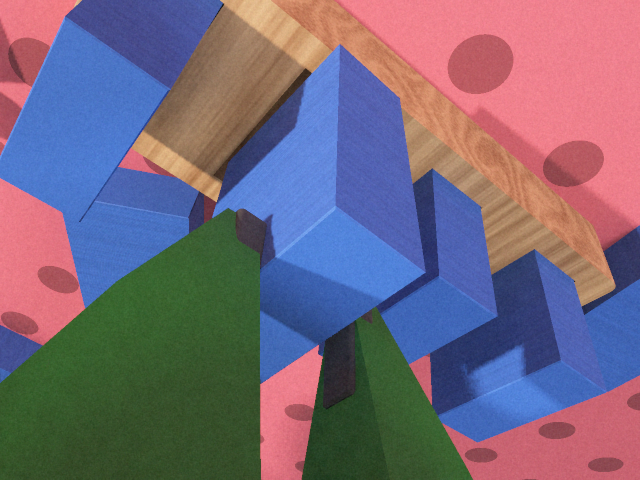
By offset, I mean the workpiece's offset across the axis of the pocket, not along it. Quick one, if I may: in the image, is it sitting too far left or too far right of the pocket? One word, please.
right

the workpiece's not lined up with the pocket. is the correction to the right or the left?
to the left

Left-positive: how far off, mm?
-5 mm

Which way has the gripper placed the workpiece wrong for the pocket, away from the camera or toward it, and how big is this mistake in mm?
Toward the camera, 10 mm.

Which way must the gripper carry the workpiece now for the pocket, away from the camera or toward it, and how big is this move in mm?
Away from the camera, 10 mm.

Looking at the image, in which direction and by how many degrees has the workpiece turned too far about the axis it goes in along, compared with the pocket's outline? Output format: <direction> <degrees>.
clockwise 3

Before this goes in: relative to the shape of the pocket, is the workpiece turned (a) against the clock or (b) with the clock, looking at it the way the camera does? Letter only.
b

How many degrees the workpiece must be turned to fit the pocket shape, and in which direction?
3° counterclockwise

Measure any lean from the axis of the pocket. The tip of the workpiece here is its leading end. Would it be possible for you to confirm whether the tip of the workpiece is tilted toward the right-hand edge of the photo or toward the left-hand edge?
It is tilted toward the left-hand edge.

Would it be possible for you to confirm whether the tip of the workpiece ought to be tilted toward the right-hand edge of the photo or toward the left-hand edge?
It ought to be tilted toward the right-hand edge.

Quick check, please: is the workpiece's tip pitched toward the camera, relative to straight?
No

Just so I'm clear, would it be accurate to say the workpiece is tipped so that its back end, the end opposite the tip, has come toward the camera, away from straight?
Yes

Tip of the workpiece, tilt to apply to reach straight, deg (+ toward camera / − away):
3°
